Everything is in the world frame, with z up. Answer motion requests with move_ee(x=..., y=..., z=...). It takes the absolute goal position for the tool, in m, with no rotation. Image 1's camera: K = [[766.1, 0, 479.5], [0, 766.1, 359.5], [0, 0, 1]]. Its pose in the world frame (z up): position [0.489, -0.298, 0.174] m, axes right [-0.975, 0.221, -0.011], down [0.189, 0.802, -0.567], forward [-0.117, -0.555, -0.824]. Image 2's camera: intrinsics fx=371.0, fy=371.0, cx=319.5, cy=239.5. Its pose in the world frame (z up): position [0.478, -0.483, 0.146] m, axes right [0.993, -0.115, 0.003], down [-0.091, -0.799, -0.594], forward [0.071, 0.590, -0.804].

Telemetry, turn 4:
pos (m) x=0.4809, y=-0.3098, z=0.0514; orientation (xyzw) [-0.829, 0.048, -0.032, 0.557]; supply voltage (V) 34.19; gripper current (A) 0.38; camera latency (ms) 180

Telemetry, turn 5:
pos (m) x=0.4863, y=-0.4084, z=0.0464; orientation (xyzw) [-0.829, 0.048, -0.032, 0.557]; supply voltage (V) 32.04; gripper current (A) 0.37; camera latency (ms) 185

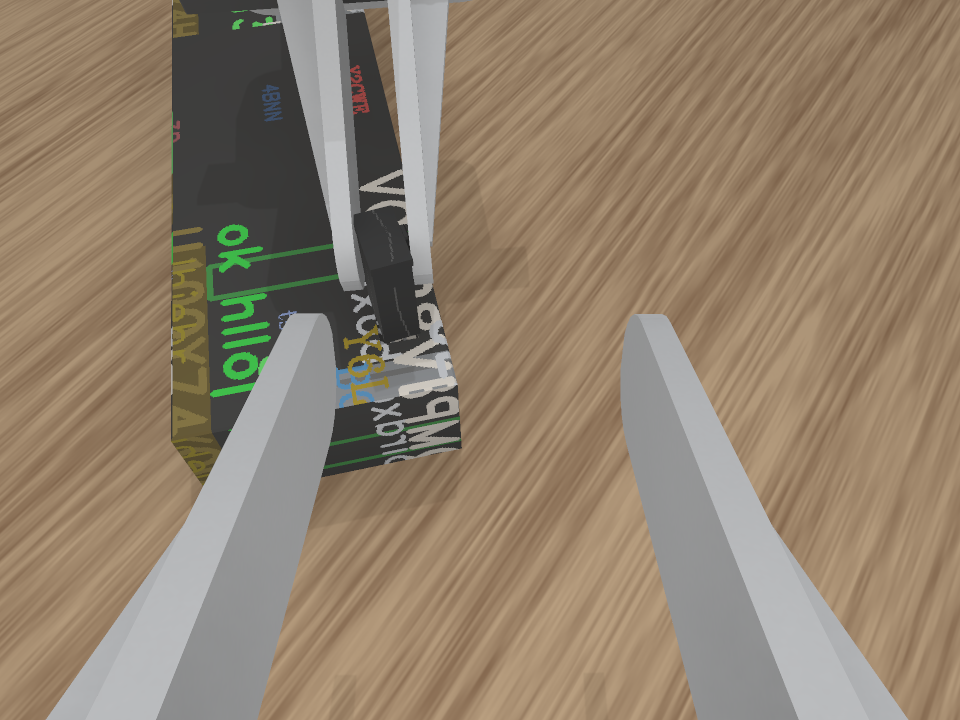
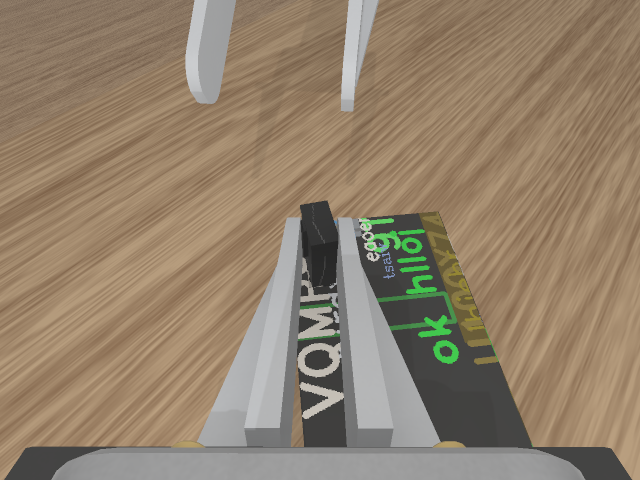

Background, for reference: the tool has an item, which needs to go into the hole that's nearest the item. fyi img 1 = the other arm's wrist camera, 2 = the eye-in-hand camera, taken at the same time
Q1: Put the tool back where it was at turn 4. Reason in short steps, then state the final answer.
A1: Now at x=0.4863, y=-0.4084, z=0.0464
Move by x=-0.0054, y=0.0986, z=0.0050
x: 0.4863 - 0.0054 = 0.4809
y: -0.4084 + 0.0986 = -0.3098
z: 0.0464 + 0.0050 = 0.0514
Final answer: move_ee(x=0.4809, y=-0.3098, z=0.0514)

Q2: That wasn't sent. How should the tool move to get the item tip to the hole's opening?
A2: move_ee(x=0.4863, y=-0.4084, z=0.0462)
